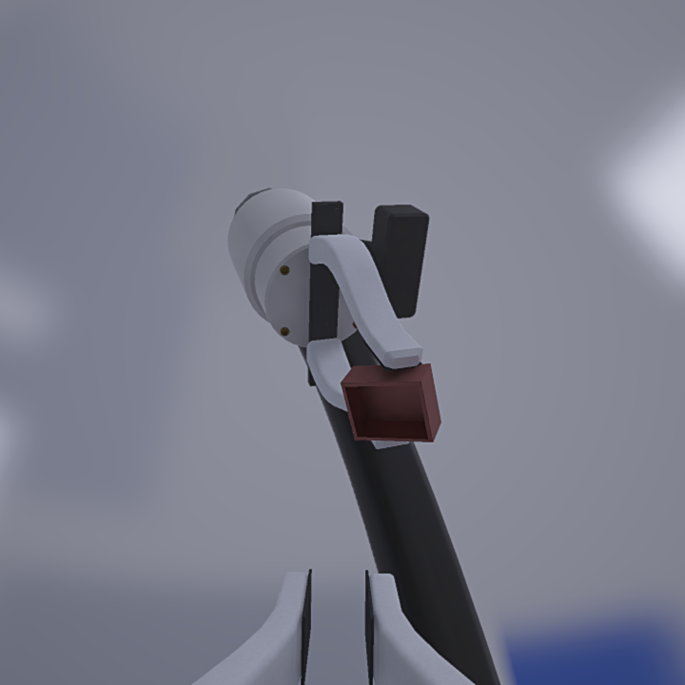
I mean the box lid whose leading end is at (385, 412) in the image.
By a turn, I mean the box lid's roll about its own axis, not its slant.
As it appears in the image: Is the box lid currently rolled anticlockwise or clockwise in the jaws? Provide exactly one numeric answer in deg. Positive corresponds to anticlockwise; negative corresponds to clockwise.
17
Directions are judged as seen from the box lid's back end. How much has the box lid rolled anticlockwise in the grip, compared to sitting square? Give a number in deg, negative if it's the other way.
-17
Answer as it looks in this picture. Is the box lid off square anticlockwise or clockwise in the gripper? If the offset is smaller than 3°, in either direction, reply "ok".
anticlockwise
